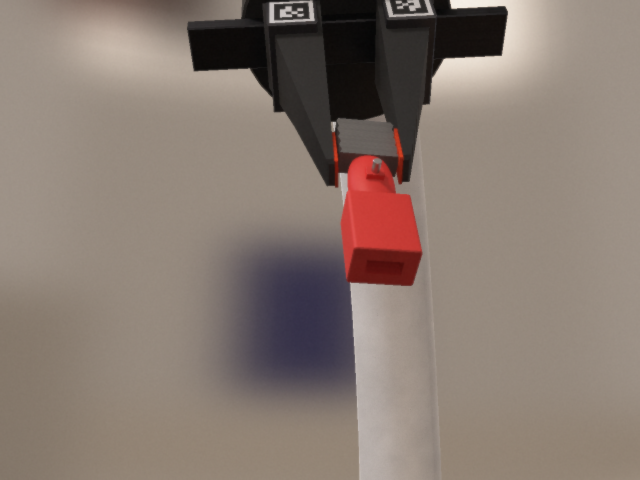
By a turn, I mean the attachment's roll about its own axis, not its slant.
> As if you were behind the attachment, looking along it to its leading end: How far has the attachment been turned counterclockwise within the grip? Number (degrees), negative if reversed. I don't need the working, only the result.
9
